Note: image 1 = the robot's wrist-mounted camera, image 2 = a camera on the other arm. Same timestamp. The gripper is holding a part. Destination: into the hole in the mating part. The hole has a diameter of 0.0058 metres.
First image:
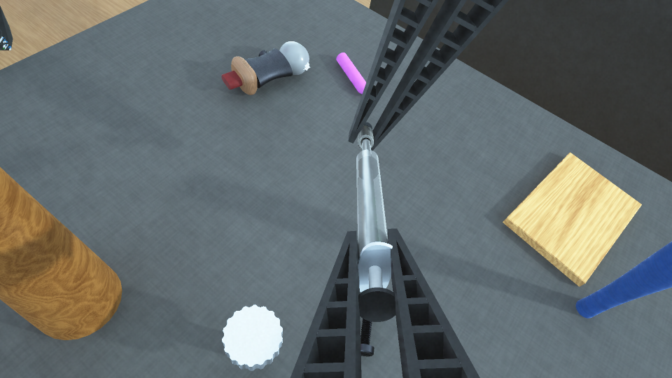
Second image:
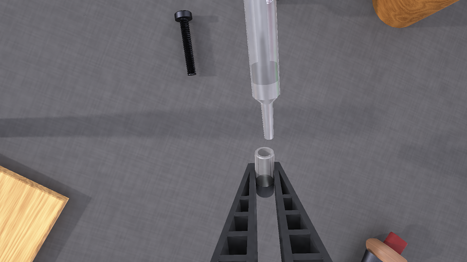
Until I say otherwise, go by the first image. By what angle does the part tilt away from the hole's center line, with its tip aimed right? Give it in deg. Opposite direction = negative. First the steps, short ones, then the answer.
Tip at [366, 142]
50 mm back along its center line: [369, 195]
If it were straight, that would be at [369, 184]
The difference has a component of 0.0 px right
At about 2.51 px/mm, that's 0.0 / 2.51 = 0.0 mm
Its tail end leans asin(0.0 / 50) = 0° that way
Answer: 0
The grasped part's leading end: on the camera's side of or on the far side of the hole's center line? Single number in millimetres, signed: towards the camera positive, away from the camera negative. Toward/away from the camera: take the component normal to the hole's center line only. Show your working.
The first image: tip at [366, 142], hole at [365, 142]
The second image: tip at [269, 137], hole at [264, 152]
Let g be the gap along the axis, d the offset away from the first image's camera, and s the offset to the right in the first image
s ≈ 0.1 mm
In the first image it looks -0.1 mm out along the axis: 0.33 g + 0.94 d = -0.1
In the second image it looks 6.0 mm out along the axis: 0.79 g + 0.52 d - 0.33 s = 6.0
Solving: g = 10.0 mm, d = -3.6 mm
Answer: +3.6
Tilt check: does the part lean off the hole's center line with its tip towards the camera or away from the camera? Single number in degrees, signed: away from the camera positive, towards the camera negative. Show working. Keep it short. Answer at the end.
Tip at [366, 142]
50 mm back along its center line: [369, 195]
If it were straight, that would be at [369, 184]
The difference has a component of 11.1 px away from the camera
At about 2.25 px/mm, that's 11.1 / 2.25 = 4.9 mm
Its tail end leans asin(4.9 / 50) = 6° that way, so its tip points towards the camera
Answer: -6
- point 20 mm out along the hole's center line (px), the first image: [366, 156]
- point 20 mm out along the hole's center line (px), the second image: [263, 112]
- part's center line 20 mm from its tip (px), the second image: [265, 91]
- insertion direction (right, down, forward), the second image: [0.07, 0.83, 0.55]
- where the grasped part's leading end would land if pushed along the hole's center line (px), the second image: [269, 156]
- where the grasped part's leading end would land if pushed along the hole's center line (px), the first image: [365, 135]
